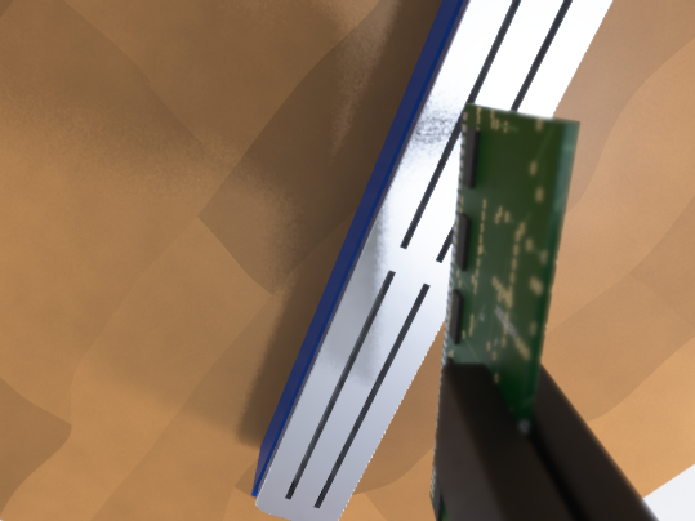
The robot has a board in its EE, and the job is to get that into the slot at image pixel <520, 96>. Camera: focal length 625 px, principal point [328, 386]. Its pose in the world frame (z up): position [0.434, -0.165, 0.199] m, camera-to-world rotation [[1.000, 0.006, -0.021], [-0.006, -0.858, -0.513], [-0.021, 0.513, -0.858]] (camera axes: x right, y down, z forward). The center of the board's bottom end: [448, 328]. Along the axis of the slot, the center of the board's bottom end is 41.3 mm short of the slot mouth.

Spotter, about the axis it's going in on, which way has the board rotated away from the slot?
Counterclockwise
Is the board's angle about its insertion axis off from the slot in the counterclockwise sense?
Yes.
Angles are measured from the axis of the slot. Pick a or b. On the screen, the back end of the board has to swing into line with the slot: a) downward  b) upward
a
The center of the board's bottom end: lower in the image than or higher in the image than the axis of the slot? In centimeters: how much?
Lower, 4.04 cm
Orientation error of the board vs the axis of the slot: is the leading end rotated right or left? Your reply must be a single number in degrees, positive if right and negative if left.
-1
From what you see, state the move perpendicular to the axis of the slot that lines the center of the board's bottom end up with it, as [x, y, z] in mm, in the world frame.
[19.1, 40.3, 0.0]
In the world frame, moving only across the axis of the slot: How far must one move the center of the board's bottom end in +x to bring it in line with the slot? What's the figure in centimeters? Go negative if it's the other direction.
1.91
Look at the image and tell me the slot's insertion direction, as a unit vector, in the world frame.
[0.00, 0.00, -1.00]
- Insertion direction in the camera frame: [0.02, -0.51, 0.86]
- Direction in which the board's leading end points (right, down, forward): [0.00, -0.44, 0.90]
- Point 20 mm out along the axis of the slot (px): [544, 107]
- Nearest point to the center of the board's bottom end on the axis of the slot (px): [576, 122]
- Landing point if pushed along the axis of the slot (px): [426, 261]
